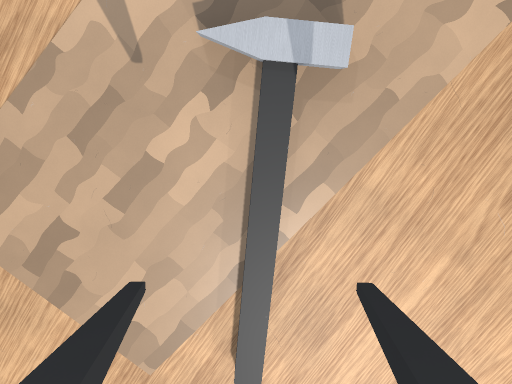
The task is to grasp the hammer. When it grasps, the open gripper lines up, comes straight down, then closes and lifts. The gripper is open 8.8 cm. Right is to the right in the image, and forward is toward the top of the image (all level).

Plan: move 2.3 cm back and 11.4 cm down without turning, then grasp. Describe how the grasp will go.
It swings in the fingers, since they grip too far from its center of mass.

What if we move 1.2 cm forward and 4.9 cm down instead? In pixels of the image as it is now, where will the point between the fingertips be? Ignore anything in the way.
[251, 219]

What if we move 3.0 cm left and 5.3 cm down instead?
[196, 238]

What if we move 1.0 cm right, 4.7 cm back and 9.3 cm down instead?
[267, 280]

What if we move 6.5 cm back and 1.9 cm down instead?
[251, 383]

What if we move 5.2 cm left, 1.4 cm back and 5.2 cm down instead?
[157, 261]

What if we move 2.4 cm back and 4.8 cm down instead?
[251, 283]

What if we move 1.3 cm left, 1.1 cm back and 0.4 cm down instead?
[222, 303]

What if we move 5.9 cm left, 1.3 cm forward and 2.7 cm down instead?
[127, 232]
